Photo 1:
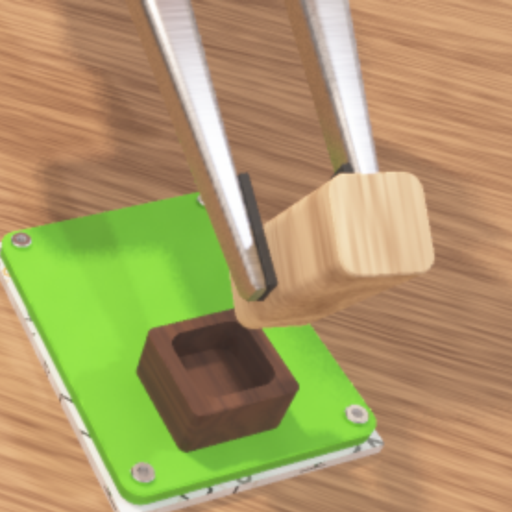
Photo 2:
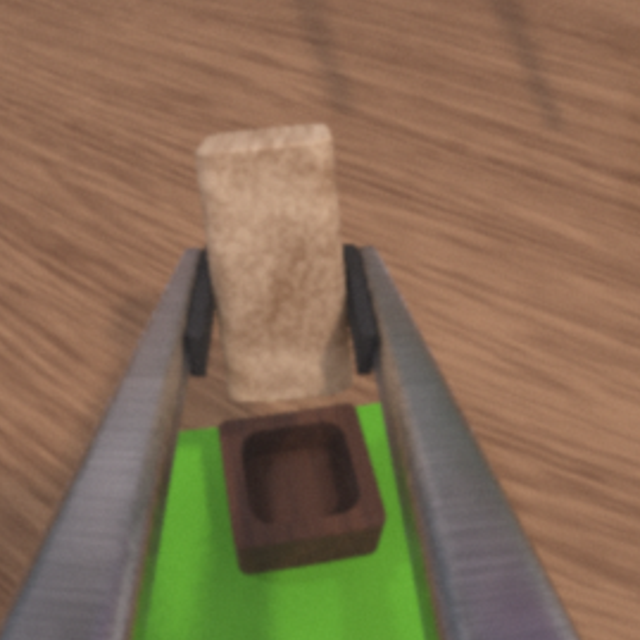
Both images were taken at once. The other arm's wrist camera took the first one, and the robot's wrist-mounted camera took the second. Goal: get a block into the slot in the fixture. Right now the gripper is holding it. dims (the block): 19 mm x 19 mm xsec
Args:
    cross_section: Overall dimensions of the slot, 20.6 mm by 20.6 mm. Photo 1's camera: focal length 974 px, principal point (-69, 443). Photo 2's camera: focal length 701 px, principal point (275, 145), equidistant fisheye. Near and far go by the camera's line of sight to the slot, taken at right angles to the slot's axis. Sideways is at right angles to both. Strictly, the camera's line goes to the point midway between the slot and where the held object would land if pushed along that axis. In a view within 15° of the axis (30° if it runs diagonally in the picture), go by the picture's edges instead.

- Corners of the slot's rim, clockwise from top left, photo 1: (165, 336), (240, 317), (282, 380), (204, 400)
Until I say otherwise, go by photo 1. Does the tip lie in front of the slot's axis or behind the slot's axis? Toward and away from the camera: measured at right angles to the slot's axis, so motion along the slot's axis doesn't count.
In front
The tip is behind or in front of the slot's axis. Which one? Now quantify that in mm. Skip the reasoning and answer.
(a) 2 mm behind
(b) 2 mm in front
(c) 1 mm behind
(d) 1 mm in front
b
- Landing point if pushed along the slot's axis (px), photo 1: (233, 367)
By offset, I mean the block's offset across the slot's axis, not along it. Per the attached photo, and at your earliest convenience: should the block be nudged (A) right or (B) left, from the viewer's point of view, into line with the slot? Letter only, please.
B
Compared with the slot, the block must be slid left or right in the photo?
Left
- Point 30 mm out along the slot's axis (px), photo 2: (300, 383)
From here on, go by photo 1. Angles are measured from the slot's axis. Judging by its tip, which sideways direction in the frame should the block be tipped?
Right
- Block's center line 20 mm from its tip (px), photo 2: (277, 253)
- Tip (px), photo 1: (271, 284)
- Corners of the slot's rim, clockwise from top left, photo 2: (237, 433), (340, 418), (364, 509), (252, 527)
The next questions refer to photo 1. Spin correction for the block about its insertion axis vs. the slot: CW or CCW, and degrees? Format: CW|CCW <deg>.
CCW 9
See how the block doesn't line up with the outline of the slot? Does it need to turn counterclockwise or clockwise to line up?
counterclockwise
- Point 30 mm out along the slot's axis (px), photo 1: (261, 269)
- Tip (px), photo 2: (290, 371)
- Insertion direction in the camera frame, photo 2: [0.02, 0.81, 0.59]
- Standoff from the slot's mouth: 29 mm
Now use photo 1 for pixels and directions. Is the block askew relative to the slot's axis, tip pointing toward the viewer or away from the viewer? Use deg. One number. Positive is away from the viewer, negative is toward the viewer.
20
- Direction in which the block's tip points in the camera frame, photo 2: [0.11, 0.98, 0.15]
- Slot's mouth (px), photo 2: (299, 471)
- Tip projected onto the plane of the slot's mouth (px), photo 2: (290, 456)
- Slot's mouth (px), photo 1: (223, 358)
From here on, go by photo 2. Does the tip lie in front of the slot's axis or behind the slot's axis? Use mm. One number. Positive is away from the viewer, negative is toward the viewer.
3
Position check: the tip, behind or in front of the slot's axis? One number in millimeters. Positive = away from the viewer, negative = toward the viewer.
3
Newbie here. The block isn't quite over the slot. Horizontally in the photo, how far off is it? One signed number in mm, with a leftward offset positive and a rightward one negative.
+2 mm
